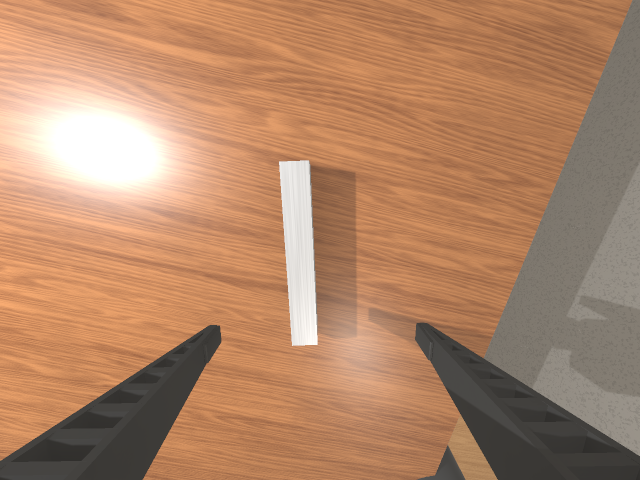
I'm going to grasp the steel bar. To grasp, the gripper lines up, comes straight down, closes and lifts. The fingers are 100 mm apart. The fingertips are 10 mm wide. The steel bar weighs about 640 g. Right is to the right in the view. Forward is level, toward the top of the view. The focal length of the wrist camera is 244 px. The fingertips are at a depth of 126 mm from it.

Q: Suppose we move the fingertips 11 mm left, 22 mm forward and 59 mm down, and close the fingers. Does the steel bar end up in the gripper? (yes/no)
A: yes

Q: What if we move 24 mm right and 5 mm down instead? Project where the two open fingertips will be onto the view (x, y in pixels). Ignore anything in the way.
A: [269, 327] and [456, 325]

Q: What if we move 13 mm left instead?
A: [196, 333] and [390, 331]

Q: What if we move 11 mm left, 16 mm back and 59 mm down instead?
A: [237, 307] and [368, 305]

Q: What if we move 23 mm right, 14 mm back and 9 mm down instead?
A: [271, 346] and [447, 344]
